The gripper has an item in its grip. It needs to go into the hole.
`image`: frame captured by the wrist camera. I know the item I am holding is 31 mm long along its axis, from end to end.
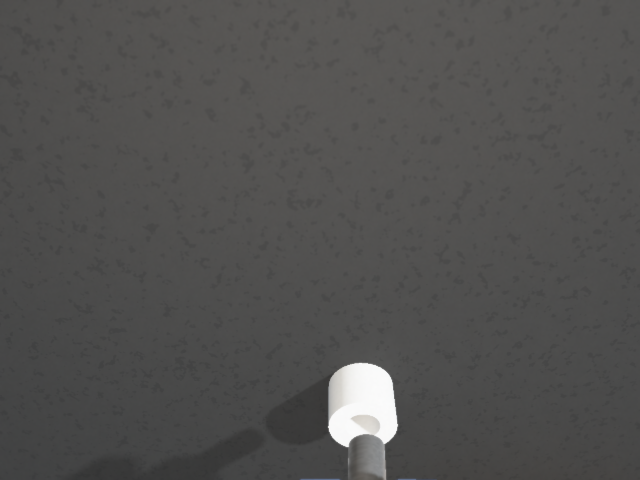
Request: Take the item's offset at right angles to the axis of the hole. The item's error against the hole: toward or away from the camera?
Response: Toward
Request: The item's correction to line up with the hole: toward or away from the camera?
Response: Away
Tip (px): (366, 446)
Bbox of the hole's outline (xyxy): [345, 414, 380, 438]
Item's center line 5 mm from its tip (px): (366, 466)
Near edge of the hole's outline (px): (362, 414)
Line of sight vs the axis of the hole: 49.1°
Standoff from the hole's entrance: 8.9 mm
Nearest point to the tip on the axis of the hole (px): (364, 459)
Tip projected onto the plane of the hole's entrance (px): (364, 413)
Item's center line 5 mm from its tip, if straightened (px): (367, 467)
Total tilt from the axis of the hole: 3.2°
